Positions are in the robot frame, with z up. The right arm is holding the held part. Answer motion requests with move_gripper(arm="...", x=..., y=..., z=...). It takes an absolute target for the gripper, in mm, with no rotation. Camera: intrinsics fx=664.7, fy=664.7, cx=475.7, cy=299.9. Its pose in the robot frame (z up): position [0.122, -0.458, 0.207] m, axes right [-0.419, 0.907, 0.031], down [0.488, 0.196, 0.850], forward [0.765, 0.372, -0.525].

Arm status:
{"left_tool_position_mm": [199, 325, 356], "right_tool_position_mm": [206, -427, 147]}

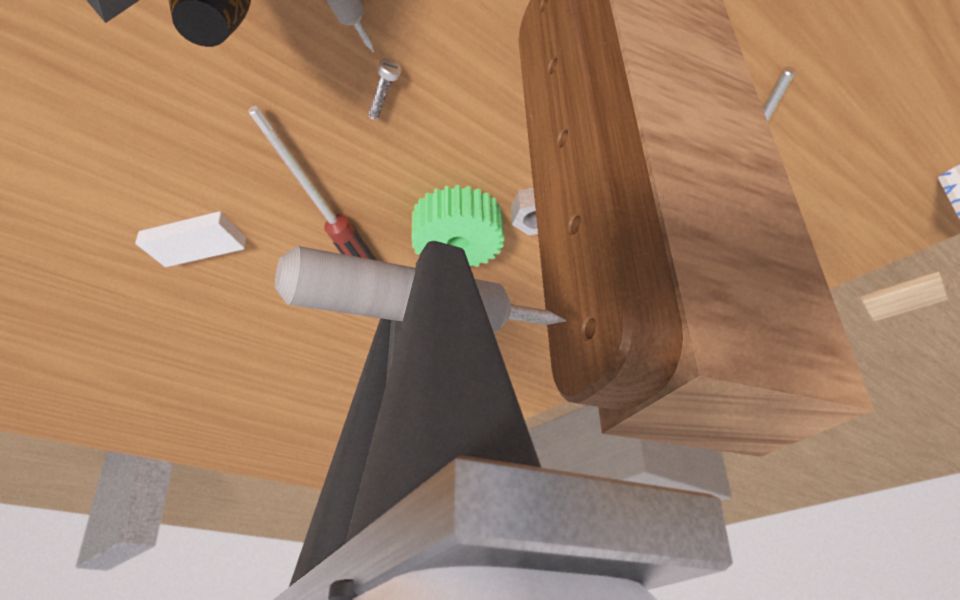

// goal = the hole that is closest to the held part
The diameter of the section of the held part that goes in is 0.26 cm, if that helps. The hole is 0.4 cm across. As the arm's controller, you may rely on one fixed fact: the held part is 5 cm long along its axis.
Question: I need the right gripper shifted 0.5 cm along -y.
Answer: move_gripper(arm="right", x=206, y=-432, z=147)
